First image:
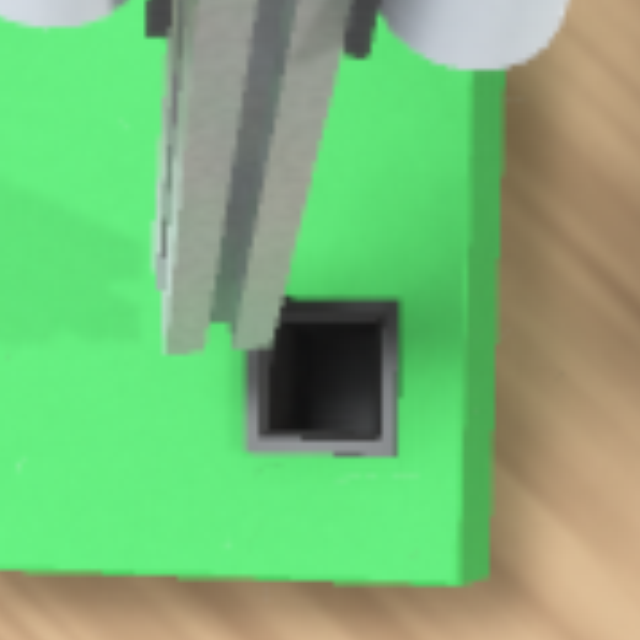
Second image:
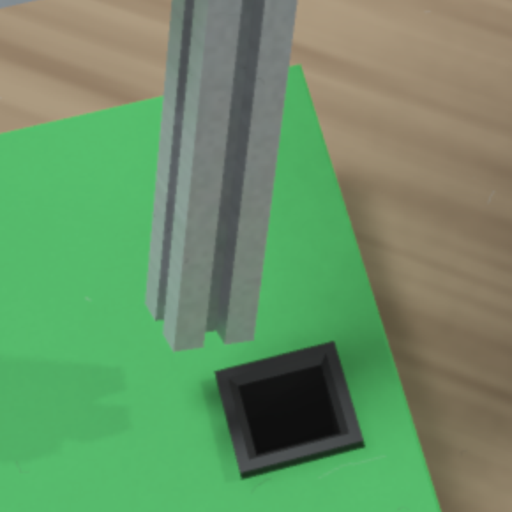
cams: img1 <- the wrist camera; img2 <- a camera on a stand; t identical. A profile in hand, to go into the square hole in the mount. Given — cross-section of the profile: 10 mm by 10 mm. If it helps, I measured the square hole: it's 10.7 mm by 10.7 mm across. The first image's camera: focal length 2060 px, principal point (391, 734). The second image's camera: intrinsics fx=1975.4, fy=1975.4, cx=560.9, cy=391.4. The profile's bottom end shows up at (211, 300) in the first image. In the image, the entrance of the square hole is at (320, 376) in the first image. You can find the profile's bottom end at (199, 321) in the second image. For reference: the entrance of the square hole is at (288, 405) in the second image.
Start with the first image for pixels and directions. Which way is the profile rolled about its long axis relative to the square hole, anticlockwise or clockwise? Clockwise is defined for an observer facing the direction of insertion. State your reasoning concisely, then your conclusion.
Across its tip, its midline runs from (158, 304) to (264, 296)
Matched to the square hole, that would run from (158, 296) to (264, 304)
So it's rolled about 10° anticlockwise
So: anticlockwise

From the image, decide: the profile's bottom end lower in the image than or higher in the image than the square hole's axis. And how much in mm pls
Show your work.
Tip at (211, 300), square hole at (320, 376)
Gap along the axis ≈ 12.8 mm
Pushed straight in, it lands at (245, 311)
Its miss has a component of 65.6 px toward the top of the picture
Scale that way ≈ 10.14 px/mm
Offset = 65.6 / 10.14 = 6.5 mm
So: higher, 6.5 mm

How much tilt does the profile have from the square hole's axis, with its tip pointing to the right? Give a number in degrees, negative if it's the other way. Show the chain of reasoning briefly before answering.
Tip at (211, 300)
50 mm back along its center line: (249, 48)
If it were straight, that would be at (26, 237)
The difference has a component of 207.7 px to the right
At about 13.68 px/mm, that's 207.7 / 13.68 = 15.2 mm
Its tail end leans asin(15.2 / 50) = 18° that way, so its tip points to the left
So: -18

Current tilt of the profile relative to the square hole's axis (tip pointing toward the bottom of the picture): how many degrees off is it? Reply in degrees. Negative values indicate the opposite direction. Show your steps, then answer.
Tip at (211, 300)
50 mm back along its center line: (249, 48)
If it were straight, that would be at (26, 237)
The difference has a component of 192.9 px toward the top of the picture
At about 14.59 px/mm, that's 192.9 / 14.59 = 13.2 mm
Its tail end leans asin(13.2 / 50) = 15° that way, so its tip points toward the bottom of the picture
So: 15
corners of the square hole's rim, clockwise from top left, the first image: (268, 321), (374, 322), (371, 431), (266, 429)
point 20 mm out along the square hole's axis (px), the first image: (273, 364)
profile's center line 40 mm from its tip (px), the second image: (231, 21)
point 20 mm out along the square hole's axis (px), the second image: (266, 312)
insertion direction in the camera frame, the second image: [0.01, 0.54, 0.84]
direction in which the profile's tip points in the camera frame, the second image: [-0.19, 0.79, 0.58]
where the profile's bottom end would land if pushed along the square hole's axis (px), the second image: (216, 380)
